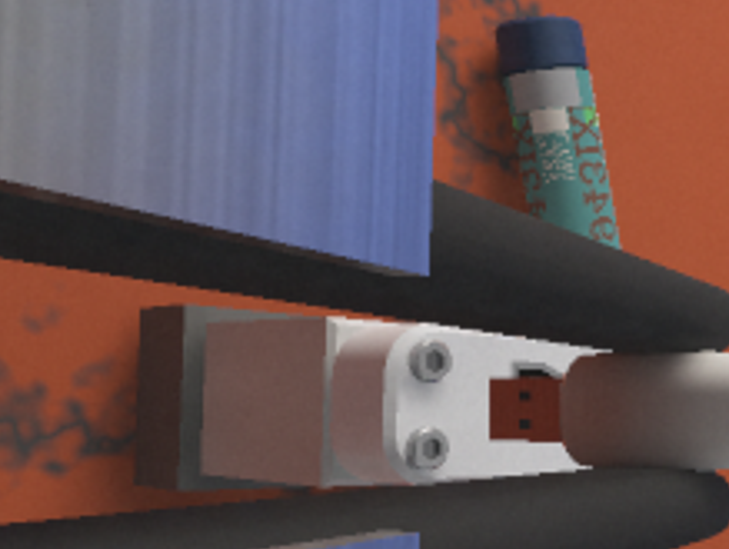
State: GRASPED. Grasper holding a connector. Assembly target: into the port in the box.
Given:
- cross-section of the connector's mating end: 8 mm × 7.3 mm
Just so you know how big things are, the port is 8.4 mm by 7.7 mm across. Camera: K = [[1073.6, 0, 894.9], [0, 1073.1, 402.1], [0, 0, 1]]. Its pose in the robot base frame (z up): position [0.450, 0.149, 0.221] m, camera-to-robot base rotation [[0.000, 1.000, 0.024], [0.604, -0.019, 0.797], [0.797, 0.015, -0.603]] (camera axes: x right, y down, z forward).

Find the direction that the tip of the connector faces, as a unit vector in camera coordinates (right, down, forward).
[-0.94, 0.00, 0.34]
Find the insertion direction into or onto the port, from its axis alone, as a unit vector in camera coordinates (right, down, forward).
[-0.84, -0.02, 0.54]
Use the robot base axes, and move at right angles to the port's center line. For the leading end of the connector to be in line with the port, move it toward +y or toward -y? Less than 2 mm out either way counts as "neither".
+y
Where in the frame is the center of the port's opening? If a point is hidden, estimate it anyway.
(537, 397)
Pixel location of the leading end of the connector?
(507, 409)
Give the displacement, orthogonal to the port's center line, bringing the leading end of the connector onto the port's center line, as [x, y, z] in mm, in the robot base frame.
[-1.1, 18.4, -1.4]
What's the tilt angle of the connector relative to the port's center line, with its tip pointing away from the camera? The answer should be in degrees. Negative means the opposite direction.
-12.7
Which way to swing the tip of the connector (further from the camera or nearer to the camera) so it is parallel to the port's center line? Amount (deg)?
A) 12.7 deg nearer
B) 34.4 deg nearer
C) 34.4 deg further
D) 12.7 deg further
D
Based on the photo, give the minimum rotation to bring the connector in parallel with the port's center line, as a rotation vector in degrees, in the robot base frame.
[13, 1, 0]
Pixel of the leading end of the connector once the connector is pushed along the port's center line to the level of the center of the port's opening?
(427, 407)
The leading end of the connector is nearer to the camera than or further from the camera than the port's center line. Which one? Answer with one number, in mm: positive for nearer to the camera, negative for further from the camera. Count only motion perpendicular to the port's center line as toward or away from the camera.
+18.4
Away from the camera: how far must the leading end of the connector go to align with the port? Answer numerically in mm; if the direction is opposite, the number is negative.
+18.4
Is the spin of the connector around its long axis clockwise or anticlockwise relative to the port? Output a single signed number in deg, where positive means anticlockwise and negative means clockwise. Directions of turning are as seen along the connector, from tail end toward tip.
0.0
